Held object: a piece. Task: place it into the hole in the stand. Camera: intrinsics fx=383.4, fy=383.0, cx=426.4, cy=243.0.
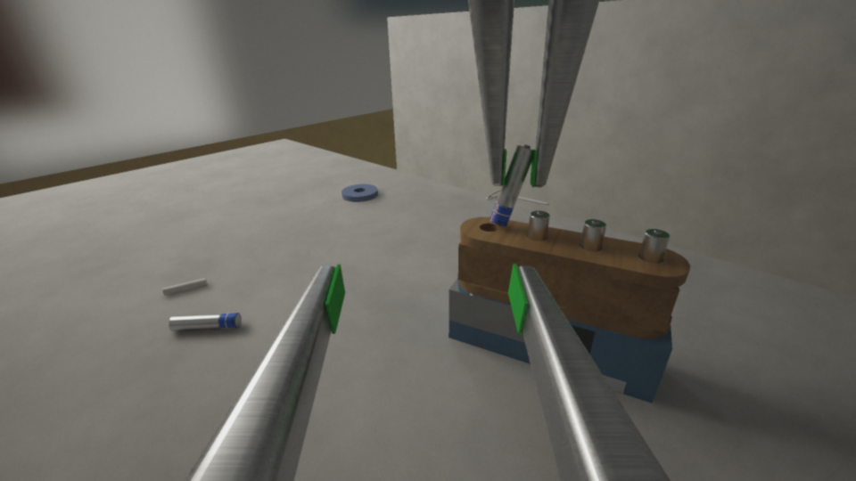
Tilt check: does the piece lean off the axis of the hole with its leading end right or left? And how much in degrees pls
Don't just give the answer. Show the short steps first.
Leading end at x=498, y=223
30 mm back along its center line: x=517, y=172
If it were straight, that would be at x=501, y=172
The difference has a component of 15.9 px right
At about 1.89 px/mm, that's 15.9 / 1.89 = 8.4 mm
Its rear end leans asin(8.4 / 30) = 16° that way, so its leading end points left
So: left, 16°
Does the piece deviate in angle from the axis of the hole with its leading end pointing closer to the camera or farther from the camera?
closer
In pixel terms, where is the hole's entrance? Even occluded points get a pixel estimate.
x=489, y=227
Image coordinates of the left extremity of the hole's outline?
x=479, y=226
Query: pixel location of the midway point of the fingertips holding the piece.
x=517, y=185
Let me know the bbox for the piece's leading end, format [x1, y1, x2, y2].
[489, 219, 506, 226]
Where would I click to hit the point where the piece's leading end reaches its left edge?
x=489, y=220
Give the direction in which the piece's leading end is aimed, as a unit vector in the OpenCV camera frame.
[-0.29, 0.90, 0.32]
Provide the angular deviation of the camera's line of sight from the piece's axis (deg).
77°
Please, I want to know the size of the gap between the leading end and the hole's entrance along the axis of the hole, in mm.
2.8 mm
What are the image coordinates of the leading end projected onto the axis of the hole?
x=489, y=223
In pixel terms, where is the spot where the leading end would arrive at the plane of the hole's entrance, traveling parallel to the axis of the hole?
x=497, y=227
